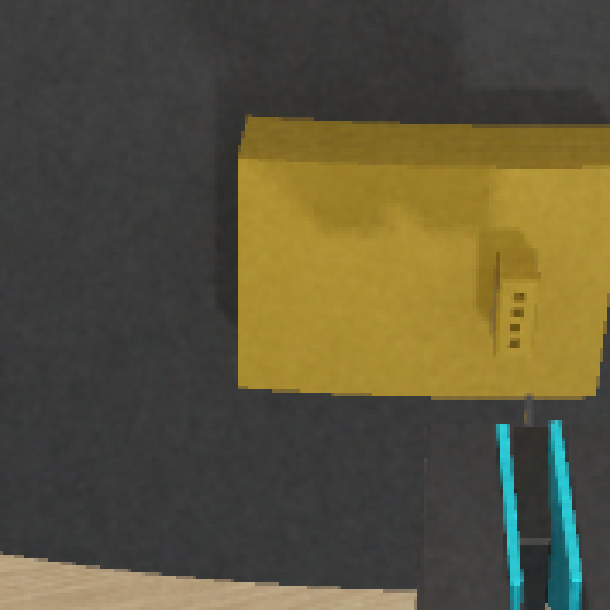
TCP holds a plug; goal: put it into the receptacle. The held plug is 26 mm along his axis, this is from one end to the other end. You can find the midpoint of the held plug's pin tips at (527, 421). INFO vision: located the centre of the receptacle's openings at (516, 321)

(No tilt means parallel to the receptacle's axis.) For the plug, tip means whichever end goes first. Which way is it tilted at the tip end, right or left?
right
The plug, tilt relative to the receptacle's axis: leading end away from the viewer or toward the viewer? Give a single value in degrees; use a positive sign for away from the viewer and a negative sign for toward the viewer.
0
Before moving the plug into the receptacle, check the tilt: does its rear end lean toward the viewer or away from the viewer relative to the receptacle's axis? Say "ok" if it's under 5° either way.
ok
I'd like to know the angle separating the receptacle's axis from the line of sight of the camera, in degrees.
36°
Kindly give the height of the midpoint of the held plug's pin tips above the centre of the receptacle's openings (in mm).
20.4 mm
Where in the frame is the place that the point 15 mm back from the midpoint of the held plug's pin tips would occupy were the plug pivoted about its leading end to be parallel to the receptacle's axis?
(535, 506)
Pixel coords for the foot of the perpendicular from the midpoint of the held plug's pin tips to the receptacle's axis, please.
(526, 420)
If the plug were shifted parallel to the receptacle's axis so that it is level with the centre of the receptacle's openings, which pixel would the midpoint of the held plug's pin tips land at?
(517, 321)
